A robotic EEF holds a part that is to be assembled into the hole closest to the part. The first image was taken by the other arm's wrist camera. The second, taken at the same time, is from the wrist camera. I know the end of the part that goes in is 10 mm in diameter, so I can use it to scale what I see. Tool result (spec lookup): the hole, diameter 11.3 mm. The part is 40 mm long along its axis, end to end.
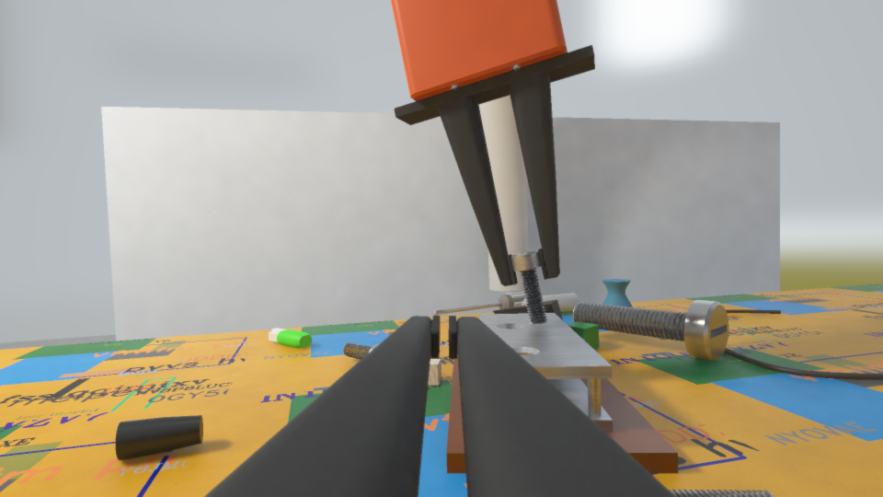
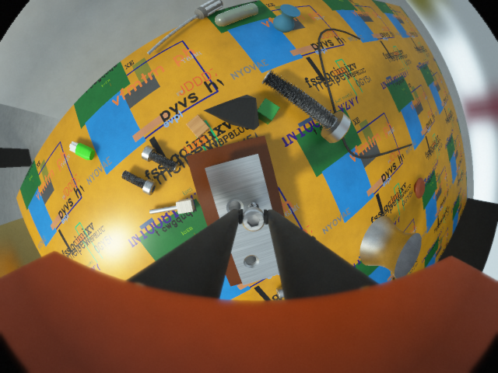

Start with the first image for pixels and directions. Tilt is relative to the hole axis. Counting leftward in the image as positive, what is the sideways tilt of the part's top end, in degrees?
10°
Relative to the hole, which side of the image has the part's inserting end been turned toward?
Right
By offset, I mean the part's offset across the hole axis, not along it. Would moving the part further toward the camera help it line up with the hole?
No
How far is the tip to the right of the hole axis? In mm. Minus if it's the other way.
15.8
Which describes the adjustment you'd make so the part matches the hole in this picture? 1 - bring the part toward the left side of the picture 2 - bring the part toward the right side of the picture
1
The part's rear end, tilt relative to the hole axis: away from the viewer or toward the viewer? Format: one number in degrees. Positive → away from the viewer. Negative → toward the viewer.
2
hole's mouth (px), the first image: [510, 326]
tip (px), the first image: [539, 323]
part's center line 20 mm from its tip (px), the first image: [531, 287]
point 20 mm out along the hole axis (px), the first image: [509, 290]
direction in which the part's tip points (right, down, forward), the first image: [0.20, 0.98, -0.01]
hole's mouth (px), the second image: [235, 207]
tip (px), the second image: [253, 207]
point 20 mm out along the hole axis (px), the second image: [236, 213]
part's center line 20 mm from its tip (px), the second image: [253, 213]
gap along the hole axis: 2.1 mm
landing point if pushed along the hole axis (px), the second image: [253, 207]
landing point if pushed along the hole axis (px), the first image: [539, 327]
